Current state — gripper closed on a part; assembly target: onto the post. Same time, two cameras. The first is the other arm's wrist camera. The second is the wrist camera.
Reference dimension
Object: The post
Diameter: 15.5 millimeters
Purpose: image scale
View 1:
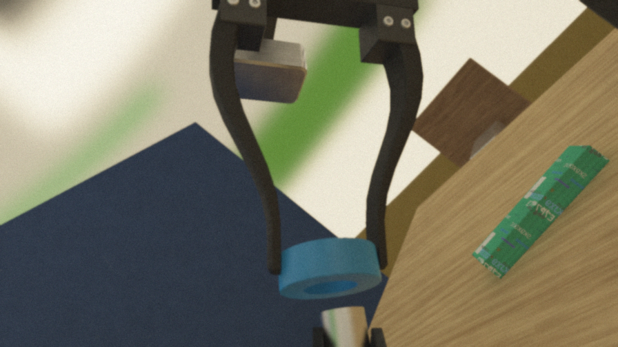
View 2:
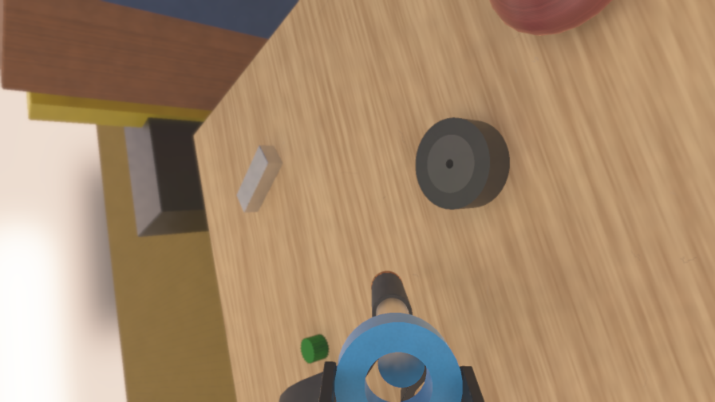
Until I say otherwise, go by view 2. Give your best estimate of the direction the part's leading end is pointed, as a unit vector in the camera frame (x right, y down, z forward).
[0.01, 0.02, 1.00]
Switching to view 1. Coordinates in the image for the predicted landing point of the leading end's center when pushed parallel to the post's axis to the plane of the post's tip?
(334, 311)
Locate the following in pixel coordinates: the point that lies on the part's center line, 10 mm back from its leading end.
(327, 260)
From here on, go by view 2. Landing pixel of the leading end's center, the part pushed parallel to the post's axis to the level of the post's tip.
(394, 361)
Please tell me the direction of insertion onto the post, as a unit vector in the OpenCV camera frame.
[0.03, -0.01, 1.00]
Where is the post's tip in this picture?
(401, 364)
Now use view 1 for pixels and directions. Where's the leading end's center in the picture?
(330, 287)
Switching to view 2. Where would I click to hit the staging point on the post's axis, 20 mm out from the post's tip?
(406, 391)
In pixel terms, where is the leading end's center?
(395, 370)
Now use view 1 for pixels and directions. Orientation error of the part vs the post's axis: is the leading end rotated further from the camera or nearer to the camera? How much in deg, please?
nearer, 2.2 degrees
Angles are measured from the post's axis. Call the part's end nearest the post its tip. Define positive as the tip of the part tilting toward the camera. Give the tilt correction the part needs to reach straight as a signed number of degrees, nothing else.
-2.2
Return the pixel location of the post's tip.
(341, 310)
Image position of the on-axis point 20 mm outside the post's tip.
(333, 254)
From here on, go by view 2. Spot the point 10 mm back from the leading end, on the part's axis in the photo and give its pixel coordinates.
(397, 383)
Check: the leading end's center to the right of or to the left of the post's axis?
left
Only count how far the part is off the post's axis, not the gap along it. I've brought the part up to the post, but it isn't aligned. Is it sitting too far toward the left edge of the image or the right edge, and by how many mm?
The left edge, 2 mm
